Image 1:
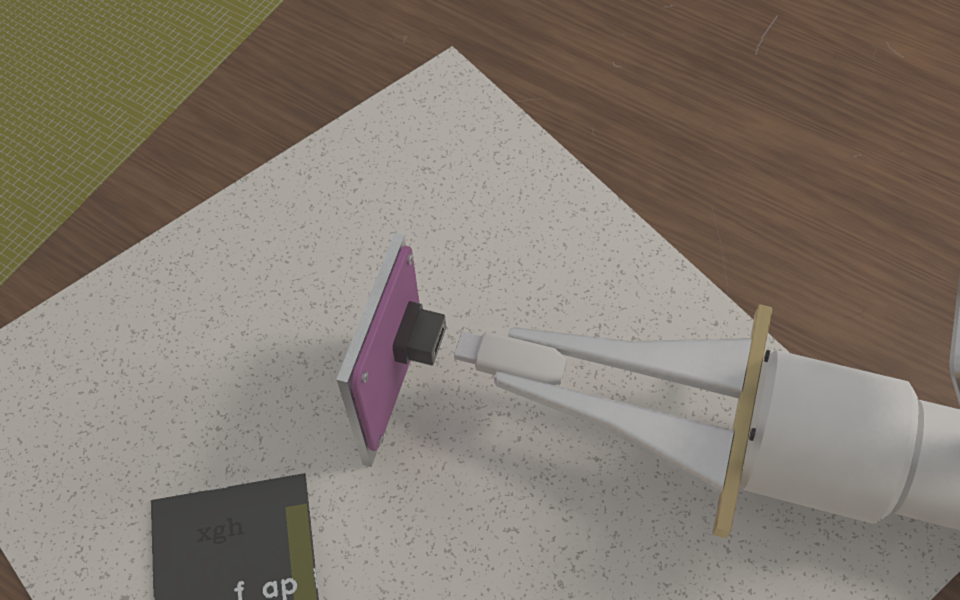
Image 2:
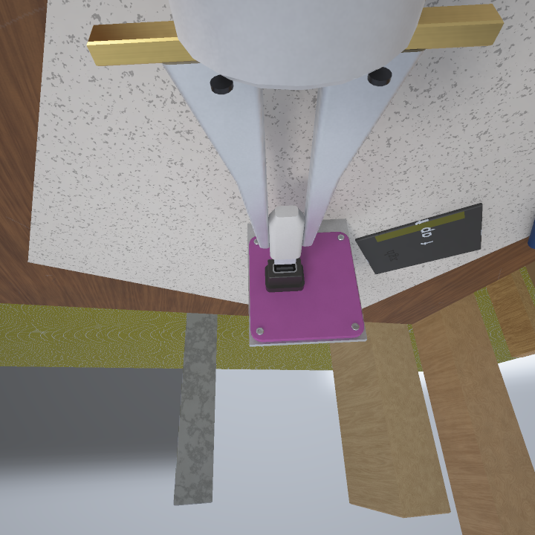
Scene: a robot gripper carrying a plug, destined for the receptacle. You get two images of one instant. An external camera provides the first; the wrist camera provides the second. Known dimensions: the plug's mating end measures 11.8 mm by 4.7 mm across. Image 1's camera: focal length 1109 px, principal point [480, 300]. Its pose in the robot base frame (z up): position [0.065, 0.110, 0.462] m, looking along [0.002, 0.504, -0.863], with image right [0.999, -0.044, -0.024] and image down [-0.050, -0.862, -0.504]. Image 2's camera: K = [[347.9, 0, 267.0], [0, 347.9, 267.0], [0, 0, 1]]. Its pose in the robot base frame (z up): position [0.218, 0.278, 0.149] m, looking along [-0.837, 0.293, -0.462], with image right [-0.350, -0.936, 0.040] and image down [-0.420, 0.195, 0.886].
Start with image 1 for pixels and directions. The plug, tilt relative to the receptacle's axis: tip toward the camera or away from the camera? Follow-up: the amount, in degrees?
0°

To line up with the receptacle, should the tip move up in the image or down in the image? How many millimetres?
0 mm

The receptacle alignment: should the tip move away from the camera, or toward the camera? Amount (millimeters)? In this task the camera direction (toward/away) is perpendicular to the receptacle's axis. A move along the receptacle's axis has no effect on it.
0 mm

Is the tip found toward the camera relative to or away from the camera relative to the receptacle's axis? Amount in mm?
0 mm

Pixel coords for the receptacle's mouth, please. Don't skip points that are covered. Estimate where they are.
[439, 340]

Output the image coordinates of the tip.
[457, 345]

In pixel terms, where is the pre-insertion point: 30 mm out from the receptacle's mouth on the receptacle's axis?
[509, 357]

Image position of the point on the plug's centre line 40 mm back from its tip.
[552, 368]

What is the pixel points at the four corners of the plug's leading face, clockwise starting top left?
[461, 330], [462, 335], [454, 359], [453, 354]

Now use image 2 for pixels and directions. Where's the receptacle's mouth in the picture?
[284, 267]

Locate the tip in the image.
[284, 260]

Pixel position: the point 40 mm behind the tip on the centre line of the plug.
[286, 218]

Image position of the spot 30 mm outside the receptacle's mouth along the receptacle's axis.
[285, 239]

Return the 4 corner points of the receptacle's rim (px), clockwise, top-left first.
[273, 264], [295, 263], [295, 271], [274, 272]

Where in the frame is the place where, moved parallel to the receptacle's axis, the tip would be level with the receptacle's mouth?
[284, 267]

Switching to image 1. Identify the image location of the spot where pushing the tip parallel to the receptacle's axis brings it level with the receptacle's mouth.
[439, 340]
